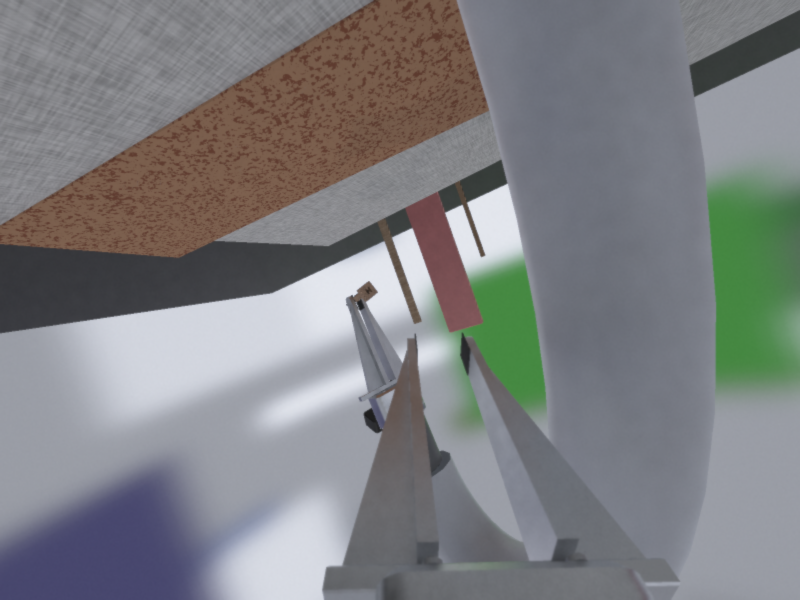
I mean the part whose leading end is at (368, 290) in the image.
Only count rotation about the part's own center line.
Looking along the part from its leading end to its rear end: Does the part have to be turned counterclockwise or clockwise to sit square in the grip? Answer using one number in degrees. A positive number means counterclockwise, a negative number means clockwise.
-19

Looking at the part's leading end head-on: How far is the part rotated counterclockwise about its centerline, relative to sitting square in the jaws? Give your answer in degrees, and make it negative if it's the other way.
19

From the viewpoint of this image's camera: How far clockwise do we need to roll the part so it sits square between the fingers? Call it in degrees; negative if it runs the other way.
19
